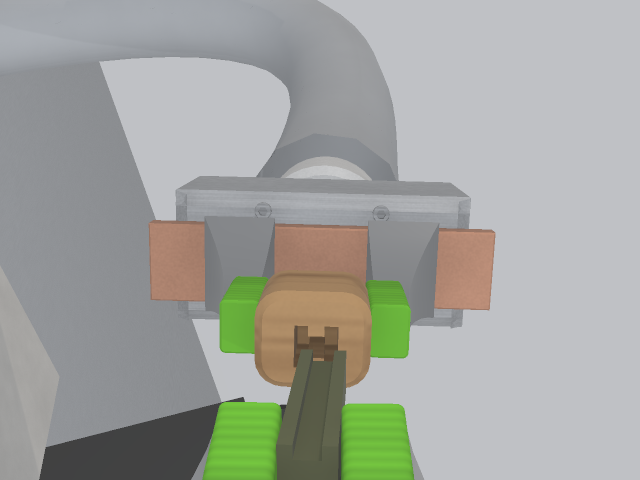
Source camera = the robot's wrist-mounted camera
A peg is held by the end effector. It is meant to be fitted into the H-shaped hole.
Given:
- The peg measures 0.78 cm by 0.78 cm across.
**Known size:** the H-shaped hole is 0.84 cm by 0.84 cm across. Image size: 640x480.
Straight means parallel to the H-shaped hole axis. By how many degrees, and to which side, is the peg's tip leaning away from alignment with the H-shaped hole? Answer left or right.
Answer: 2 degrees, right

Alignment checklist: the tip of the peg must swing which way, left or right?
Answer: left

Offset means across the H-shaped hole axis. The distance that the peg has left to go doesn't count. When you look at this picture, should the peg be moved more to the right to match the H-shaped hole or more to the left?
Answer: left

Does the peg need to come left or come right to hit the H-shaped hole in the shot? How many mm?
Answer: Left, 1.7 mm
